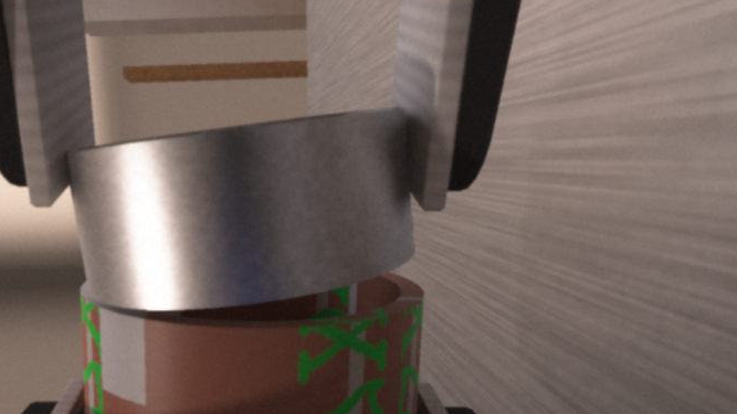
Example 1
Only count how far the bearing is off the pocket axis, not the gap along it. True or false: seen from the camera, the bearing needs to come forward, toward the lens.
False

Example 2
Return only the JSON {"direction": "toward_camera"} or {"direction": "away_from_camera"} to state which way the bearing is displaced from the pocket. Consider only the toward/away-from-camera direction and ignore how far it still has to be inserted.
{"direction": "toward_camera"}

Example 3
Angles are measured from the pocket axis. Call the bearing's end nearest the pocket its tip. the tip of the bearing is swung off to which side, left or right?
right

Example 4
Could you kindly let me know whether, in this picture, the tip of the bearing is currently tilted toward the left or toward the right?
The tip is tilted toward the right.

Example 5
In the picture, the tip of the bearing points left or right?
right
